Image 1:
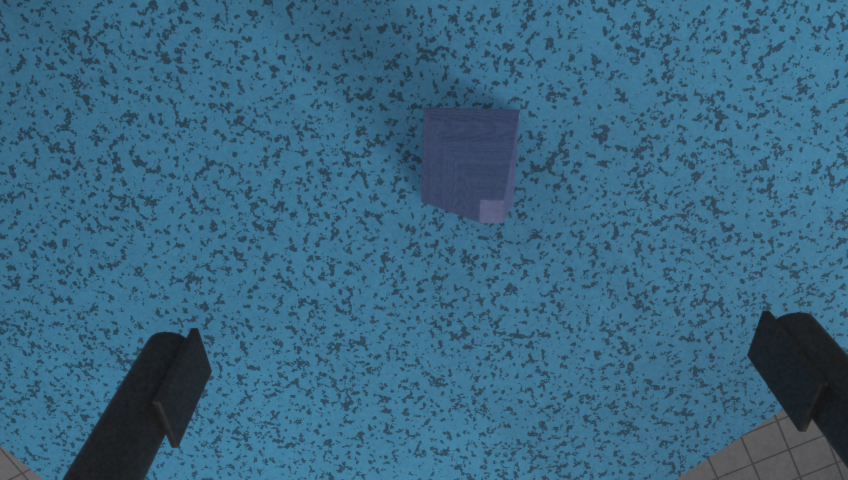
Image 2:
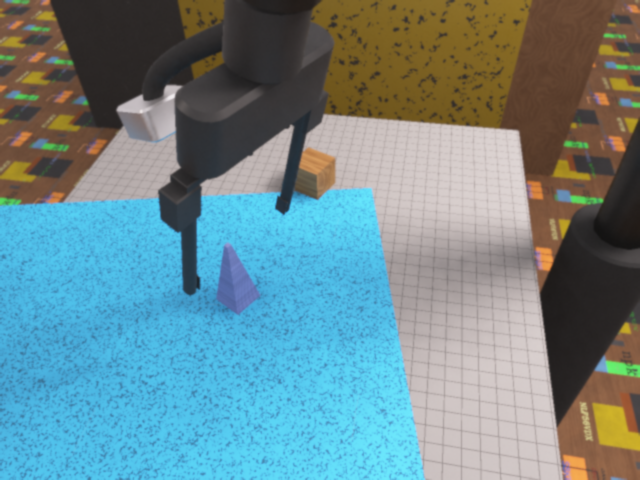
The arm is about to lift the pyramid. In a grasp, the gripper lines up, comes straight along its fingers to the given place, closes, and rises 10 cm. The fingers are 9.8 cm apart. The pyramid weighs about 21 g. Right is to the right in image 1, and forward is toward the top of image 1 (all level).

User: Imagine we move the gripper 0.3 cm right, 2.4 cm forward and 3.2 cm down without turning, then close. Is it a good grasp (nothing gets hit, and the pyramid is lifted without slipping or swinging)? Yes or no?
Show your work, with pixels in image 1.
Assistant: Open fingertips: [262, 183] and [707, 167]
Their height above the table: 5.1 cm
Way in: clear.
The fingers overlap it by 1.9 cm from their tips.
Width at the pads: 1.0 cm
Once gripped, the pads press on it about 10° from head-on.
Weight: about 21 g
Center of mass: [473, 168]
The pads can hold that.
Answer: Yes

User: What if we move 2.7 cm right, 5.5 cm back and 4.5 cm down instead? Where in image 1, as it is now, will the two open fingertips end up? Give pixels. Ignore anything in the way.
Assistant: [383, 447] and [732, 439]

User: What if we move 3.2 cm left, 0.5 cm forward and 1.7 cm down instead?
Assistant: [81, 288] and [554, 272]

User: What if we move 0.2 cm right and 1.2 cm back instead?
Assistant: [224, 407] and [754, 393]
